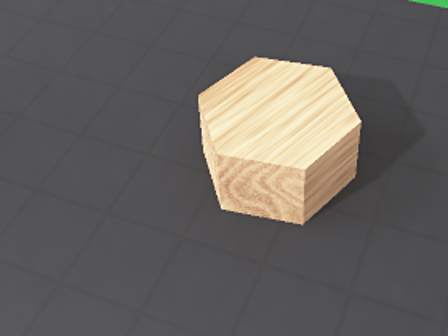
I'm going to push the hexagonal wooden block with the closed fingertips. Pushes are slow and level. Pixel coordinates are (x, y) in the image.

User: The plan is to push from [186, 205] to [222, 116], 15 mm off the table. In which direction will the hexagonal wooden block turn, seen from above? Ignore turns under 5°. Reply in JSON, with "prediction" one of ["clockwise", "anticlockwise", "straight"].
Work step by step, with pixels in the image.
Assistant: In the image, it goes mostly up.
The center of mass is at [277, 136]. Projected to the push's height, it's at [277, 142].
The push's line passes left of the center of mass.
Pushing up, left of the center of mass, turns it clockwise.
Answer: {"prediction": "clockwise"}
